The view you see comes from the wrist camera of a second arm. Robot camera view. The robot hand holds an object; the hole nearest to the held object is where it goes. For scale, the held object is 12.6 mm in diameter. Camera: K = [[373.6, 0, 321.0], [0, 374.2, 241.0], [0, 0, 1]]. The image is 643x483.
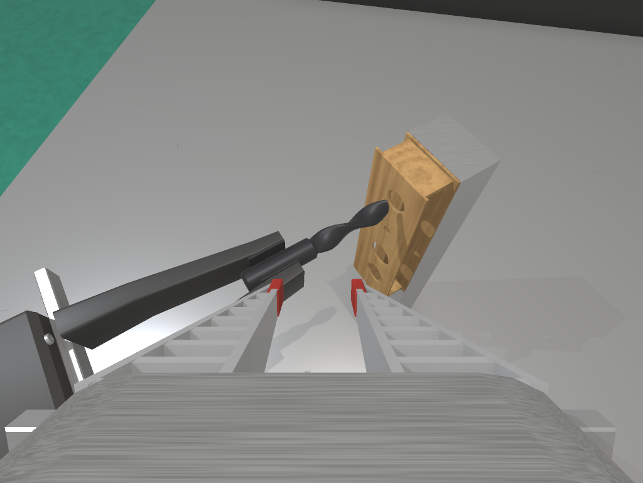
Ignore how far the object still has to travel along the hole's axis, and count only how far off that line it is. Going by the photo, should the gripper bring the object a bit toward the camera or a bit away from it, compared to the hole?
A bit away from the camera, 2.2 mm.
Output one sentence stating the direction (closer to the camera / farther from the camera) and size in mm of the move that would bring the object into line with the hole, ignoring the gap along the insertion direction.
Move it 2.2 mm farther from the camera.
